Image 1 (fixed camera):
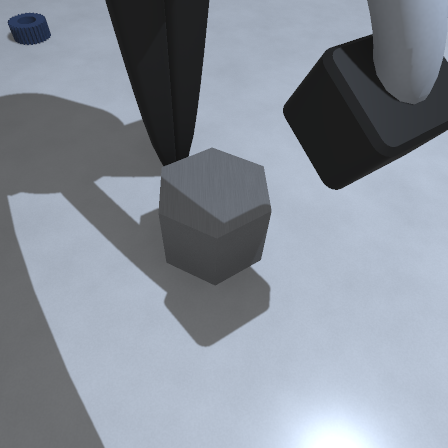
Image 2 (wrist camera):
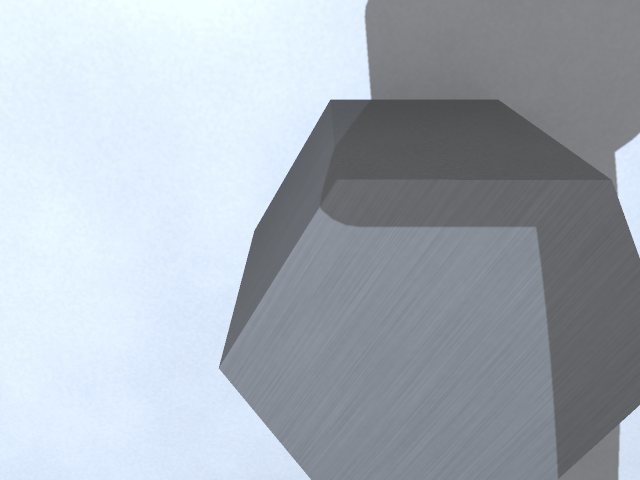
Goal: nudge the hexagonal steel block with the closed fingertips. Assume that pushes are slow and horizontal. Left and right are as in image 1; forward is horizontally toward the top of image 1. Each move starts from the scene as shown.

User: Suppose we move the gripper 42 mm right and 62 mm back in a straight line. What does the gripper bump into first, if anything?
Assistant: The hexagonal steel block

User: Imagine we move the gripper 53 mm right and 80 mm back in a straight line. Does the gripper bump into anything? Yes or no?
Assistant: Yes

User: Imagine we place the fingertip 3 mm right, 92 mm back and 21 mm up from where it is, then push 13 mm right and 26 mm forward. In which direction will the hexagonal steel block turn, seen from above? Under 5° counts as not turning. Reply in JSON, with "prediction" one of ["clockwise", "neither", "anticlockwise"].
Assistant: {"prediction": "neither"}

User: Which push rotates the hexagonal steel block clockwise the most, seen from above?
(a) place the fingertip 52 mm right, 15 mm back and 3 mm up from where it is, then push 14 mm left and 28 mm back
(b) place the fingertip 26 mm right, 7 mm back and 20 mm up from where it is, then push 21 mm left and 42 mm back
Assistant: (a)
